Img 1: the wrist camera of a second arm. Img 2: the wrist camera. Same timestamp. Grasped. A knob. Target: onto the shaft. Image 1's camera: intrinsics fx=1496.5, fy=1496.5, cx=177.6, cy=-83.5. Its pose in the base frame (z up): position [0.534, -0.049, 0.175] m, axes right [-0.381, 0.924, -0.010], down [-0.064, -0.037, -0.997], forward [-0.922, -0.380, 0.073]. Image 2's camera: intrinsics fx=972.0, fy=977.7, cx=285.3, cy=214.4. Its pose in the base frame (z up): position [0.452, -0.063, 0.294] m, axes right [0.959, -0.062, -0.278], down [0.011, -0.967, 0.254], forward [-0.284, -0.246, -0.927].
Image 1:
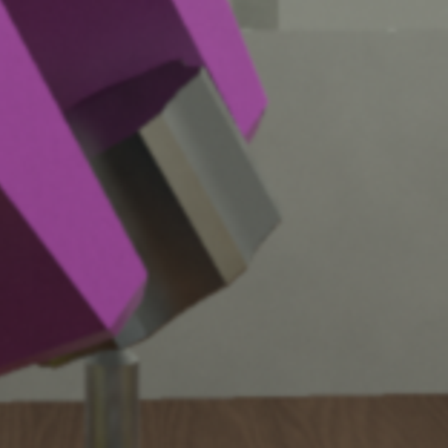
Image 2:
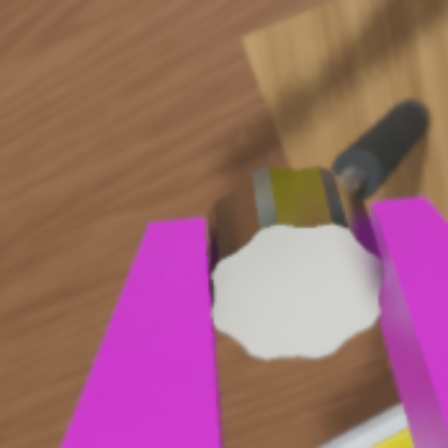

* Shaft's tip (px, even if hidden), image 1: [111, 347]
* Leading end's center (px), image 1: [154, 278]
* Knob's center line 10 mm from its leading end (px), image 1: [100, 184]
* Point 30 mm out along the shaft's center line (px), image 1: [109, 26]
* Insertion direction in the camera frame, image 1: [0.01, 1.00, -0.07]
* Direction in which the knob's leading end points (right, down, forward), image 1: [0.48, 0.87, 0.11]
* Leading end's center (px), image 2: [286, 232]
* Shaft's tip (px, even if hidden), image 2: [277, 256]
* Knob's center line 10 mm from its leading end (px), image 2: [294, 272]
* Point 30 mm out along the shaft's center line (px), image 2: [216, 319]
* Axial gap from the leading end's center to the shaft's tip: 7.3 mm
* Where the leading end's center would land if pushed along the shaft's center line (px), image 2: [299, 220]
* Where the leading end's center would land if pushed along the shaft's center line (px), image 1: [155, 361]
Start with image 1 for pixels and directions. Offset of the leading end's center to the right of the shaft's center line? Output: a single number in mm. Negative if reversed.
4.0
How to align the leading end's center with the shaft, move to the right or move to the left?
Left
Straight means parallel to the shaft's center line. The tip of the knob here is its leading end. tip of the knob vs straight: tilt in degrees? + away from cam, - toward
+10.2°
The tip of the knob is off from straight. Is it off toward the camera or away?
away
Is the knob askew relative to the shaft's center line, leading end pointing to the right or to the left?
Right
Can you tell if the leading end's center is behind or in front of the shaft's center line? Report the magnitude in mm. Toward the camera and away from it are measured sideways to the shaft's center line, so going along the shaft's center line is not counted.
6.3 mm in front
